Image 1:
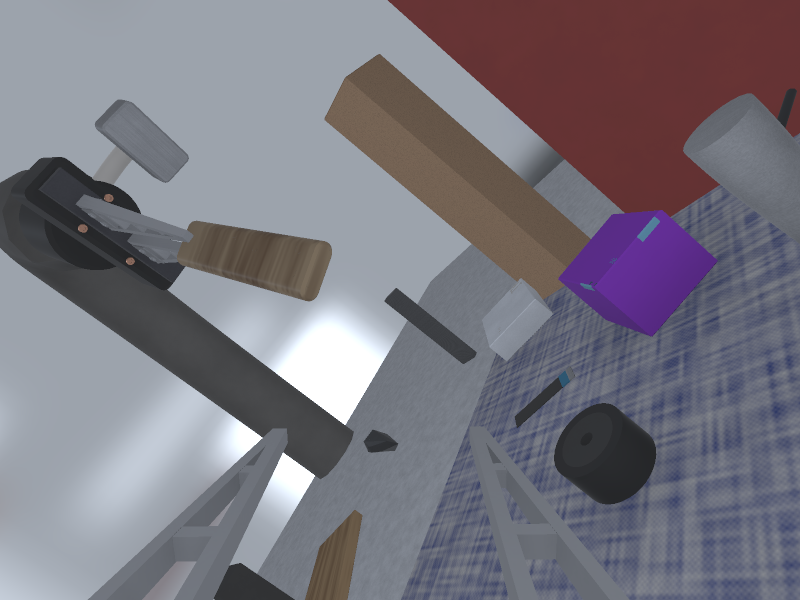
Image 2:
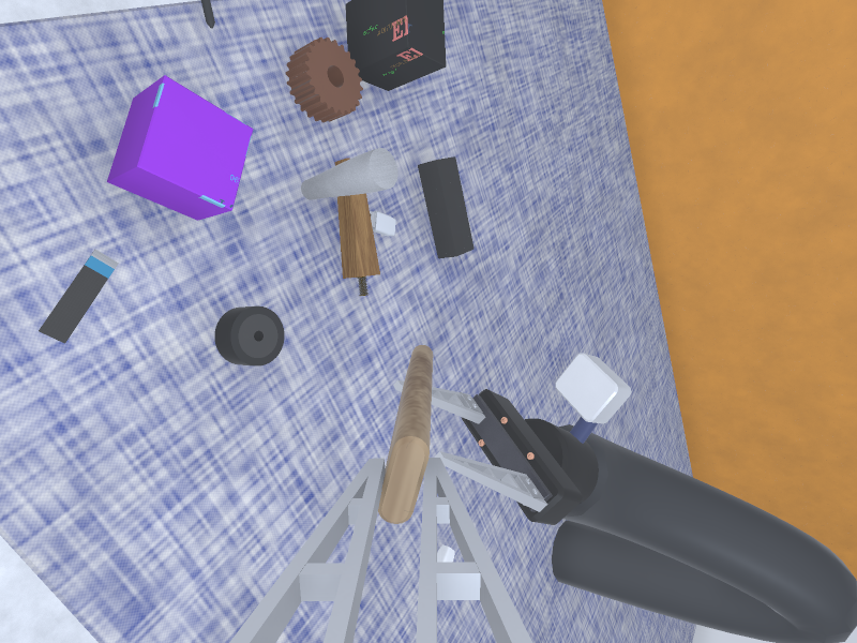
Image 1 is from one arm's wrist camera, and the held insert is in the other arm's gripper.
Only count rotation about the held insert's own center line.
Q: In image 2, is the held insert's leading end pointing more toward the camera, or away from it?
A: Away
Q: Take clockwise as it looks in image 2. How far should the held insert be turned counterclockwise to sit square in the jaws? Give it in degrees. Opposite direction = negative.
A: 16.2
